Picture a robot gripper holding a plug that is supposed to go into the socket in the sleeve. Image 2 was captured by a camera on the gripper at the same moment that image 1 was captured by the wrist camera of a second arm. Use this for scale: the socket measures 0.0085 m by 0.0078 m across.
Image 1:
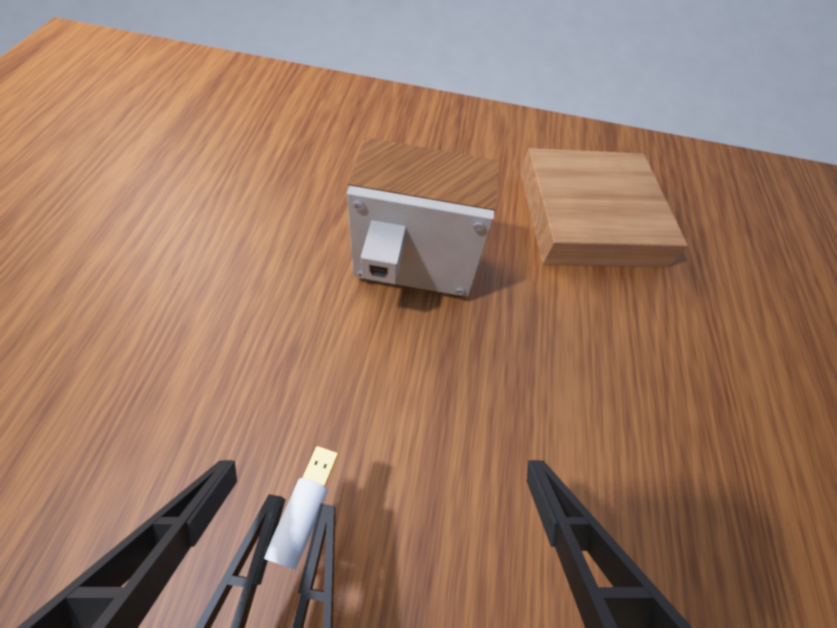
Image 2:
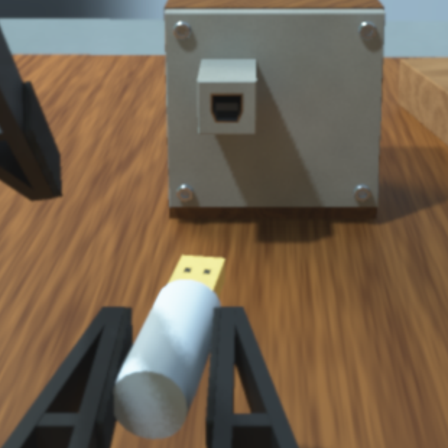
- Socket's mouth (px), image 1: (378, 271)
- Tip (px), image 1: (327, 452)
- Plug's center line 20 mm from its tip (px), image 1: (304, 507)
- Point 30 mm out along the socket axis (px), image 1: (364, 325)
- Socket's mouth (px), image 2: (226, 108)
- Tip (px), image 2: (203, 274)
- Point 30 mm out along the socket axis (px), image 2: (223, 147)
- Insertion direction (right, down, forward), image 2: [0.00, -0.22, 0.98]
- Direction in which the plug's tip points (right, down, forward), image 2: [0.15, -0.17, 0.97]
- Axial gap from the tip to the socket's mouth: 8.4 cm
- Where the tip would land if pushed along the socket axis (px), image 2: (219, 120)
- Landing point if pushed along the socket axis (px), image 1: (374, 275)
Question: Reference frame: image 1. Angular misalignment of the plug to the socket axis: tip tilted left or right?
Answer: Right
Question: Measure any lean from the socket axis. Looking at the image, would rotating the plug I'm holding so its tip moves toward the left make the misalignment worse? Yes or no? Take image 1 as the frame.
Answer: No
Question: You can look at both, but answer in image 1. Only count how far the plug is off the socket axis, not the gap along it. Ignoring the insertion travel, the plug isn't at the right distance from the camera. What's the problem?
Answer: It's too far from the camera.
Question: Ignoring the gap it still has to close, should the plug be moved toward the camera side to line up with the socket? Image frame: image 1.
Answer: Yes
